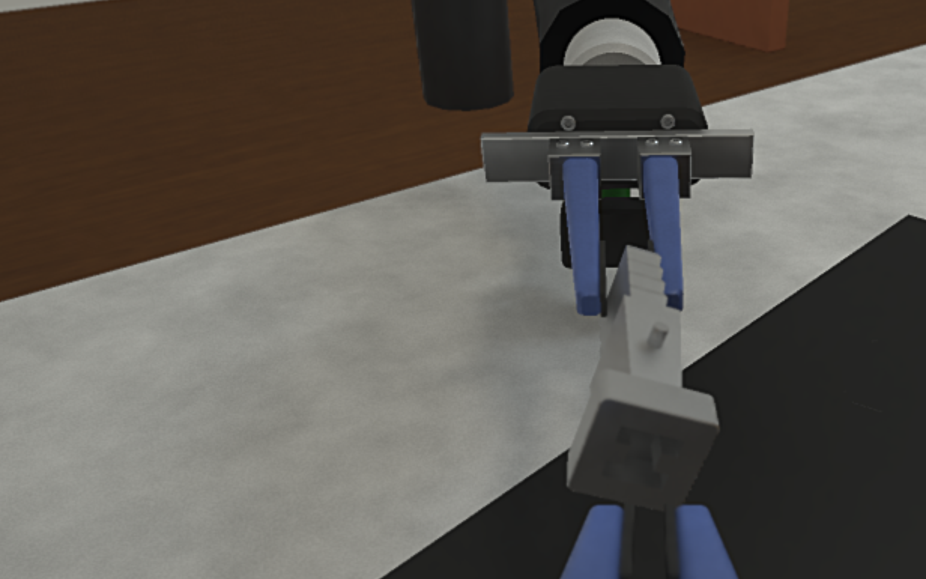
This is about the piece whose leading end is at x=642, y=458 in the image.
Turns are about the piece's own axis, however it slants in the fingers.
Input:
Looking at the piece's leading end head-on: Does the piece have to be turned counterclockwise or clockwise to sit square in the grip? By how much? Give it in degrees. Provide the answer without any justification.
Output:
19° counterclockwise
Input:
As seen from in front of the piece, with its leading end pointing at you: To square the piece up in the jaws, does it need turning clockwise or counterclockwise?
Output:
counterclockwise
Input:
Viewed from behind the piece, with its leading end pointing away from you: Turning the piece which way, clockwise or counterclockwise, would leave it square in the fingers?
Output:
clockwise
